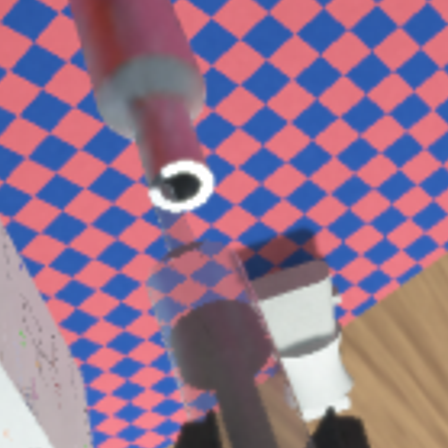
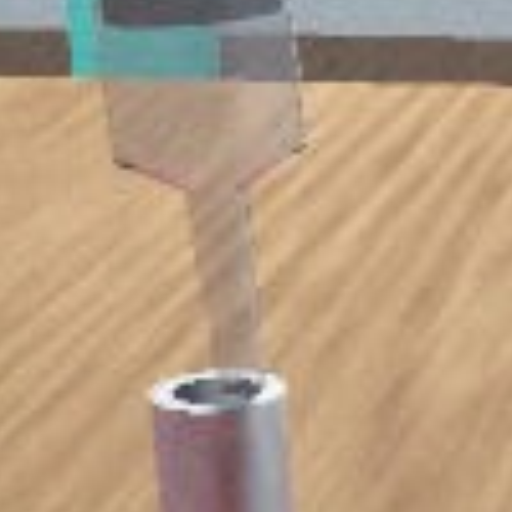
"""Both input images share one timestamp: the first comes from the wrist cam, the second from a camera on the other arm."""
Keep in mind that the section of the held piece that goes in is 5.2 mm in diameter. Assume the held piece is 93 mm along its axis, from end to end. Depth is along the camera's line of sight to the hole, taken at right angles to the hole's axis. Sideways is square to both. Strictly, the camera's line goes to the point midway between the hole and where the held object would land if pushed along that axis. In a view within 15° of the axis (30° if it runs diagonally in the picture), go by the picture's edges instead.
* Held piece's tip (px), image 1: (160,191)
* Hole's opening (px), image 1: (181,187)
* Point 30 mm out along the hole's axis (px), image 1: (219,317)
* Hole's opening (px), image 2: (217,390)
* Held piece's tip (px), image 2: (242,387)
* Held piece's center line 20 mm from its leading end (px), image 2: (211,157)
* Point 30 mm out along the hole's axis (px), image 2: (190,47)
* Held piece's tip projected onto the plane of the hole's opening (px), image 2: (243,401)
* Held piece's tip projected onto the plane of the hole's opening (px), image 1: (159,187)
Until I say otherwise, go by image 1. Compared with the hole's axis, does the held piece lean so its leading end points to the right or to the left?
Left
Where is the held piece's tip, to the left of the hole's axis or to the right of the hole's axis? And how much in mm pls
3.7 mm left
